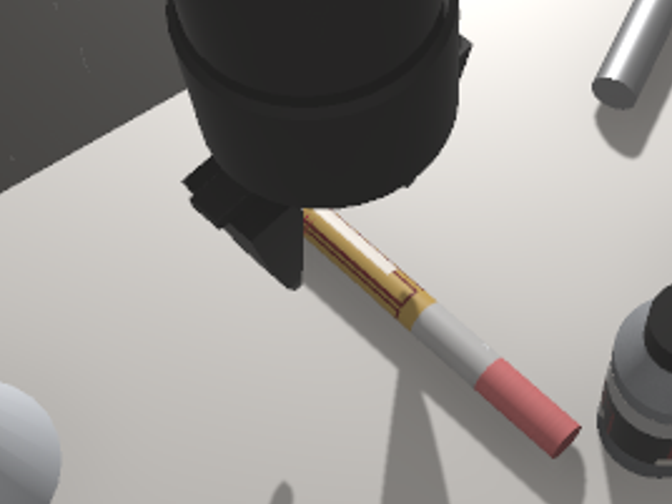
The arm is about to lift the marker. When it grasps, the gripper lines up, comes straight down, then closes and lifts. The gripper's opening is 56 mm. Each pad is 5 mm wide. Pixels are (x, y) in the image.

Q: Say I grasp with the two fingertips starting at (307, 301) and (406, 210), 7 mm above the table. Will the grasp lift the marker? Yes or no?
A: Yes
